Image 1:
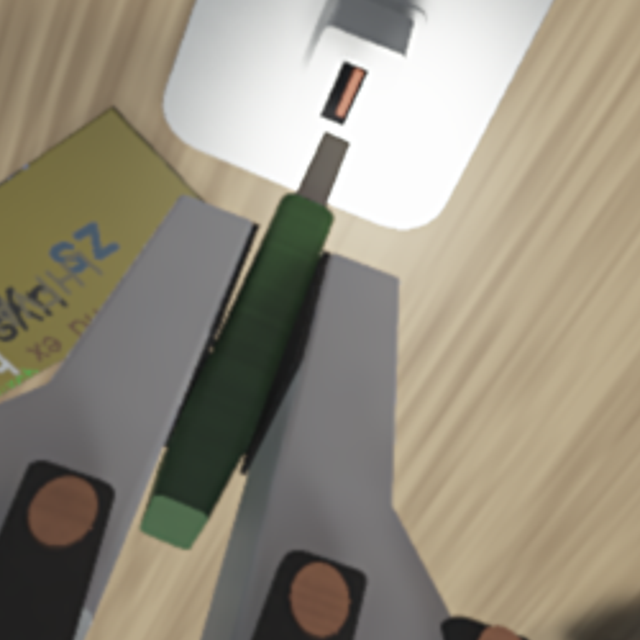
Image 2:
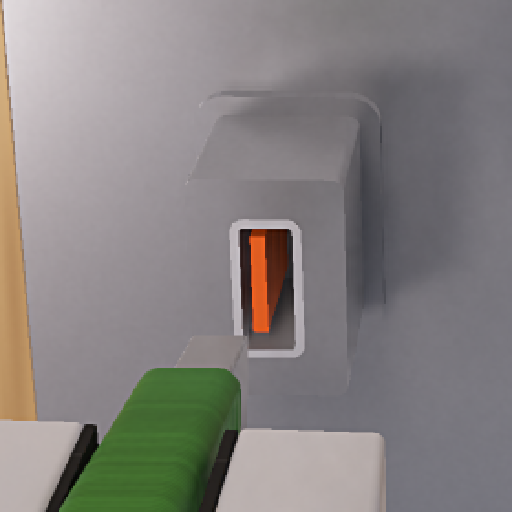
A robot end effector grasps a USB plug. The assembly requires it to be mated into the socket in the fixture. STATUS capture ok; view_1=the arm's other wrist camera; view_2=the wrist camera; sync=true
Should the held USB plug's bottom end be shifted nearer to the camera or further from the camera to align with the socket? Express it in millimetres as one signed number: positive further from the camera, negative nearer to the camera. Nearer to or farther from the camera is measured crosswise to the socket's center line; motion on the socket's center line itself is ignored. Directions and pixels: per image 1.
+0.4

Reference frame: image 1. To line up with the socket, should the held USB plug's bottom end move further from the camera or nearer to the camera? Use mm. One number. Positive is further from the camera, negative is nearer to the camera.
+0.4
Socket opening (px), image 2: x=267, y=289
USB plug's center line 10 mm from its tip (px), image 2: x=194, y=464

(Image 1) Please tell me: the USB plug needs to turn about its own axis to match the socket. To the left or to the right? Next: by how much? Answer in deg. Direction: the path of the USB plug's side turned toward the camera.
1 deg left
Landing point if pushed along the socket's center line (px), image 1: x=350, y=94

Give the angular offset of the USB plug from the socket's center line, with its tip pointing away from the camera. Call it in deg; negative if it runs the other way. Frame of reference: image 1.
-14

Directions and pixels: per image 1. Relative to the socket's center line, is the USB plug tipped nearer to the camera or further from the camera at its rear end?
Further
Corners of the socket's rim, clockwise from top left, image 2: x=238, y=227, x=291, y=228, x=296, y=350, x=243, y=349
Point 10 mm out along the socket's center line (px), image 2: x=246, y=355

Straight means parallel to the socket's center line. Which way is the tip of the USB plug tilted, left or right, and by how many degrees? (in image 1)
Right, 3 degrees

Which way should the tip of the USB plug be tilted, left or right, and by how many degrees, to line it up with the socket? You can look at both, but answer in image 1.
Left, 3 degrees
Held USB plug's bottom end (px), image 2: x=219, y=410
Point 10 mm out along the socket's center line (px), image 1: x=330, y=130
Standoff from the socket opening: 16.6 mm
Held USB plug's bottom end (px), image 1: x=327, y=158
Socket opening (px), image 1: x=343, y=94
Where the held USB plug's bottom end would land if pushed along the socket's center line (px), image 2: x=256, y=294

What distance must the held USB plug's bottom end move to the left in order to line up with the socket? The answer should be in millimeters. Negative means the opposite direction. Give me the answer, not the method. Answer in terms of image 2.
-0.8
